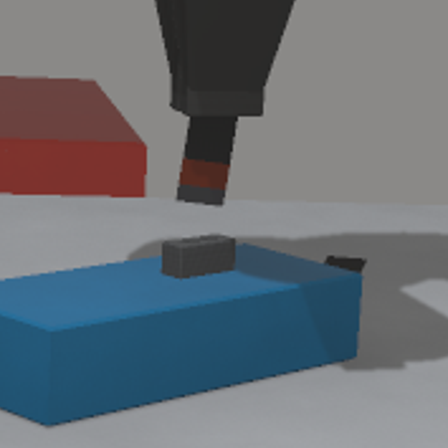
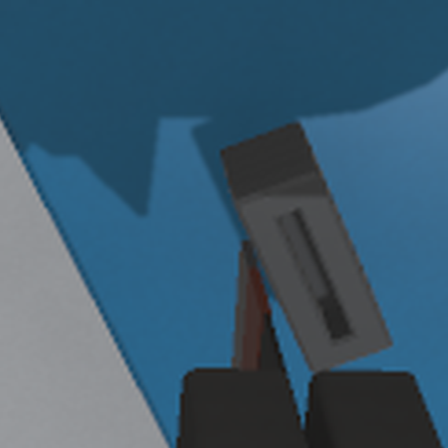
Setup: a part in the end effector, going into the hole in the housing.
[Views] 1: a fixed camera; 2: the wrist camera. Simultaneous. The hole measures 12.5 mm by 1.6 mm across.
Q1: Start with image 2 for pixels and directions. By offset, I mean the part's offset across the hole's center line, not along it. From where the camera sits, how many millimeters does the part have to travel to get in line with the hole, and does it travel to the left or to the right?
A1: 6.0 mm, to the right

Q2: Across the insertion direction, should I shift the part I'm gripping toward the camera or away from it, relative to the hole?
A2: I should shift it away from the camera.

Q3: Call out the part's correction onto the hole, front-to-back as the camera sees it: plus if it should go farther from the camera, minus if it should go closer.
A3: +4.0 mm

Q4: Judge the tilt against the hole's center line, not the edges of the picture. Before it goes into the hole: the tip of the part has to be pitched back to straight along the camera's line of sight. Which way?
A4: Toward the lens

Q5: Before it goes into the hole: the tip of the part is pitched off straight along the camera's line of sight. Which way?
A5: Away from the lens

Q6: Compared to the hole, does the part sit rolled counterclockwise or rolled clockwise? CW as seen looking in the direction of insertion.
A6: Clockwise

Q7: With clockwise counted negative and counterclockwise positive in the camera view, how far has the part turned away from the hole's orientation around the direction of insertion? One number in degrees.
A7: -25.1°
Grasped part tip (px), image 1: (199, 203)
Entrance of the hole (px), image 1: (199, 239)
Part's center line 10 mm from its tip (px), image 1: (206, 161)
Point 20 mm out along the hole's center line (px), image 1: (204, 154)
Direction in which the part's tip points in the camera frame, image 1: [-0.18, 0.98, 0.13]
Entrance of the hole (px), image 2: (316, 278)
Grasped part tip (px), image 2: (240, 314)
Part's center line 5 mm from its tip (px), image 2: (250, 351)
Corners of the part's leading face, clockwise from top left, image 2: (240, 240), (250, 241), (240, 386), (230, 386)
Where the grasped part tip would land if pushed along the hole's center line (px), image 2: (225, 256)
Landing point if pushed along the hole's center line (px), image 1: (197, 233)

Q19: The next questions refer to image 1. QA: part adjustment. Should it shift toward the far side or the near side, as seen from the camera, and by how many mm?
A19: Near side, 7.2 mm

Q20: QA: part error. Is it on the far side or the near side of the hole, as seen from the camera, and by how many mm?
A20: Far side, 7.2 mm

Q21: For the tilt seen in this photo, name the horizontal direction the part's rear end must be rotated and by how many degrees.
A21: Left, 6.3°

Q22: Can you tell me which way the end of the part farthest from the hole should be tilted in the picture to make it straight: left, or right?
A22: Left
